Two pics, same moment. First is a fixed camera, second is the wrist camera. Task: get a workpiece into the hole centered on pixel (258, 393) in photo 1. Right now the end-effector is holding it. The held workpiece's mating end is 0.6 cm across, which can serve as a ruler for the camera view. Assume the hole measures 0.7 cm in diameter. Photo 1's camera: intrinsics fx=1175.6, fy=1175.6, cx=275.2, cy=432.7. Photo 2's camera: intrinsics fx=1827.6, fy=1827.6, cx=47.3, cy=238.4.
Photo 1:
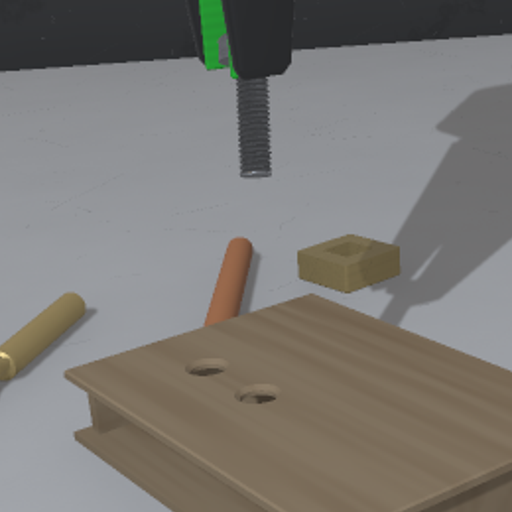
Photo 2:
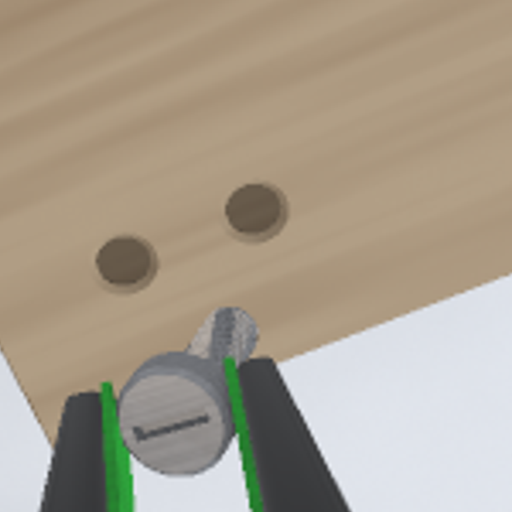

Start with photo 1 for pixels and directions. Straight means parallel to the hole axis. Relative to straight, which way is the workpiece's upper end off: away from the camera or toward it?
Its upper end is off away from the camera.

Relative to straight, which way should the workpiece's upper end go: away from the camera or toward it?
Its upper end should go toward the camera.

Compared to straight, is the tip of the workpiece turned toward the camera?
Yes

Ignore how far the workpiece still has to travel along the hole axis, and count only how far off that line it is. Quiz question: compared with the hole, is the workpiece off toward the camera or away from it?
Away from it

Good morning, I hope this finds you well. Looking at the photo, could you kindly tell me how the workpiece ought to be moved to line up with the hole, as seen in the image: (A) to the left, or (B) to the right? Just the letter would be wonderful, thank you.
A

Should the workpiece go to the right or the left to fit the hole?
It should go to the left.

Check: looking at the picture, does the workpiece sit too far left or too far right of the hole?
Too far right

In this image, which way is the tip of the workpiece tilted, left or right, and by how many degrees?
Left, 2.5 degrees
